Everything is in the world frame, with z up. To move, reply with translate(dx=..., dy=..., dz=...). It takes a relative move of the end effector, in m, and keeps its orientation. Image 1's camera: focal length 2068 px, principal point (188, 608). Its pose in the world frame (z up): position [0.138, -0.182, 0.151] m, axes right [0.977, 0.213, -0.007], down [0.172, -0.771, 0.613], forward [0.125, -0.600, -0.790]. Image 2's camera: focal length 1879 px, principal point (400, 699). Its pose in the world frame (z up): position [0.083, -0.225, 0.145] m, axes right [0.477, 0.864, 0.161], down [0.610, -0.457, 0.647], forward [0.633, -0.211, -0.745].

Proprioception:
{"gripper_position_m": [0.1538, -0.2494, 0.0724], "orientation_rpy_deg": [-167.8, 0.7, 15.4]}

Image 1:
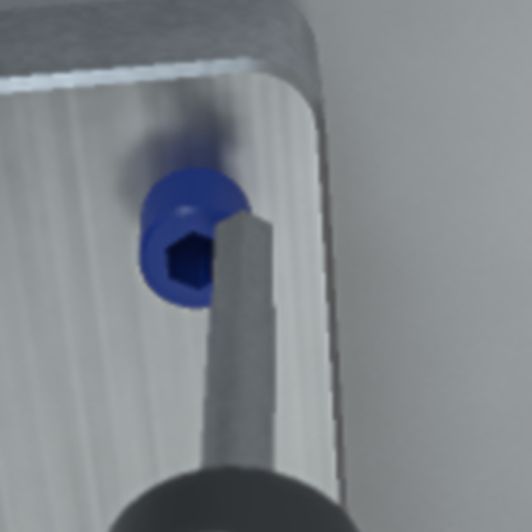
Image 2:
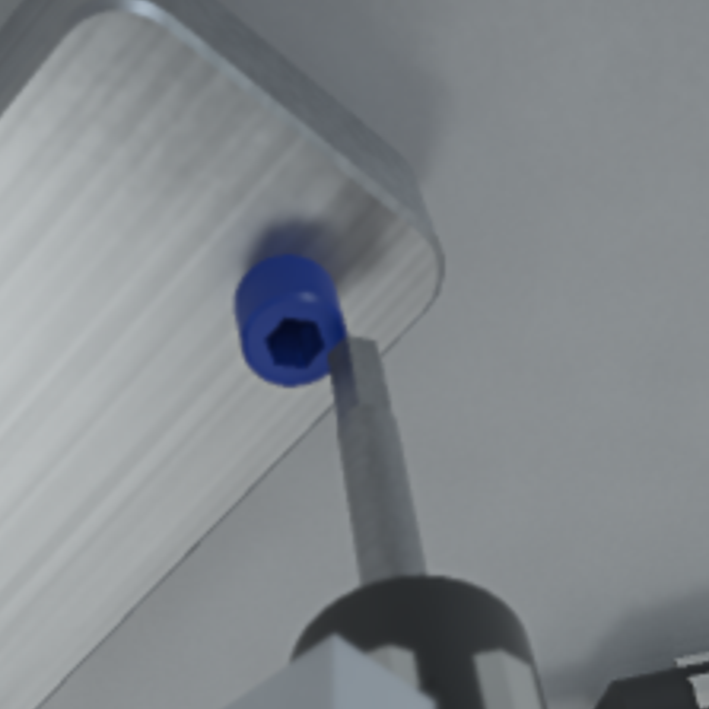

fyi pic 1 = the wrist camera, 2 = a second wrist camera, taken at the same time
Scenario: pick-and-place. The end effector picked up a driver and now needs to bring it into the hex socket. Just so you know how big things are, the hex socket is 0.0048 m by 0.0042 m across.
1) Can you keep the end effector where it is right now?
translate(dx=0.0000, dy=0.0000, dz=0.0000)
